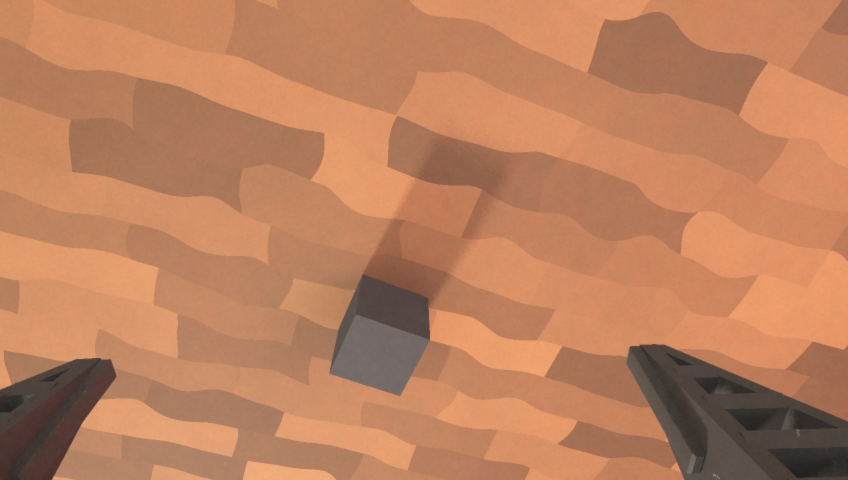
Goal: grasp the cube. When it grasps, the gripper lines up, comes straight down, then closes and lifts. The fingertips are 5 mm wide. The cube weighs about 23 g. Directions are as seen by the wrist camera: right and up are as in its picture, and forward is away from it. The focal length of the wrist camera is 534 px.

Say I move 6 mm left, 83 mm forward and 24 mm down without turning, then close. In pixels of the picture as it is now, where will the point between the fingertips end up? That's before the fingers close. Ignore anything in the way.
(376, 374)

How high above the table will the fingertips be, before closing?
39 mm

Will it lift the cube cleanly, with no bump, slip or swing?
No.

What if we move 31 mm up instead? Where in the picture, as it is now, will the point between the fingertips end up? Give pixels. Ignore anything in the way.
(374, 208)

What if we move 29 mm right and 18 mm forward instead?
(503, 343)

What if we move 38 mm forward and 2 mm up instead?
(385, 320)

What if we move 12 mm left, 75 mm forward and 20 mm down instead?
(358, 369)
